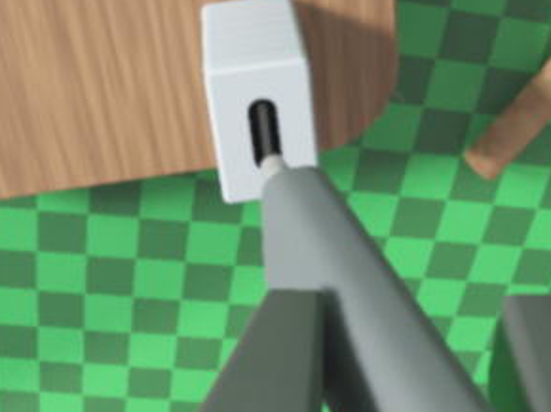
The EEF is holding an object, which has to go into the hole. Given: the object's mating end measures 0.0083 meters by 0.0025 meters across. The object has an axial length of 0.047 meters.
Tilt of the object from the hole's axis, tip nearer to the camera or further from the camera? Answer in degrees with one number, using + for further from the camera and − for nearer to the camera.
3

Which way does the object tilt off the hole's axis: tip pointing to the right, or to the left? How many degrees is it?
11° left

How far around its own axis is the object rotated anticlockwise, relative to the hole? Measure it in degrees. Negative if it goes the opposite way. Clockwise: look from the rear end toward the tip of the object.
-5

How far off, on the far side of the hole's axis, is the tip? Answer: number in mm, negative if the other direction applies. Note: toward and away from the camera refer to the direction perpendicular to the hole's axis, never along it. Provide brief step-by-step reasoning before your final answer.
Tip at (273, 193), hole at (265, 135)
Gap along the axis ≈ 12.3 mm
Pushed straight in, it lands at (264, 129)
Its miss has a component of 5.8 px nearer to the camera
Scale that way ≈ 8.16 px/mm
Offset = 5.8 / 8.16 = 0.7 mm
Answer: -0.7

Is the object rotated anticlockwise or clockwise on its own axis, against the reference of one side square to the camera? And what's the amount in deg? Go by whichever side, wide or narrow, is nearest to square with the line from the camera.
25° clockwise
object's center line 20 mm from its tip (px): (344, 312)
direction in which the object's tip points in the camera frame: [-0.31, -0.51, 0.80]
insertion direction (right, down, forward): [-0.12, -0.60, 0.79]
